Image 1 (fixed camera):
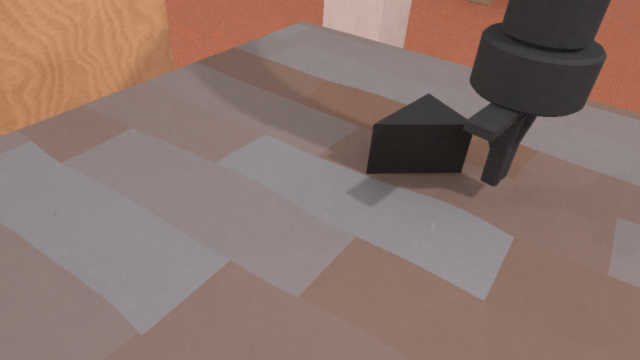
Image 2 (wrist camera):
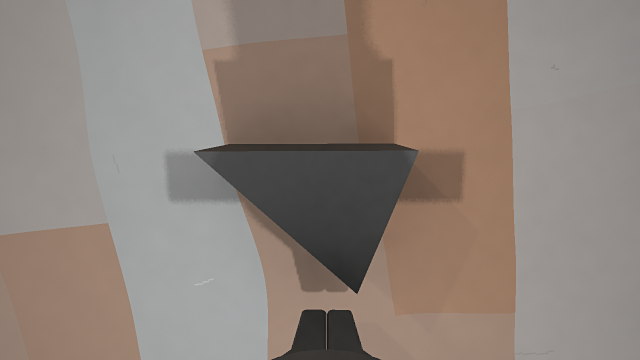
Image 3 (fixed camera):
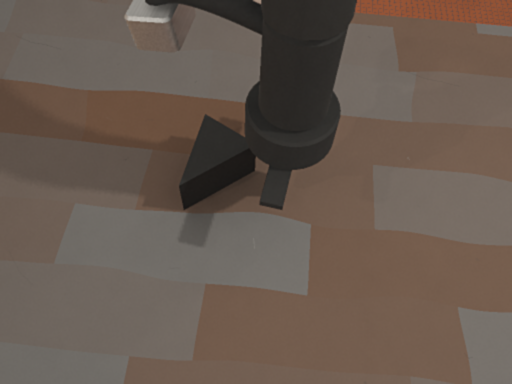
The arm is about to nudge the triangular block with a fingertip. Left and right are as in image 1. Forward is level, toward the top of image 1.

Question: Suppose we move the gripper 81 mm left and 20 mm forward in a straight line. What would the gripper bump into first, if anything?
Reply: The triangular block
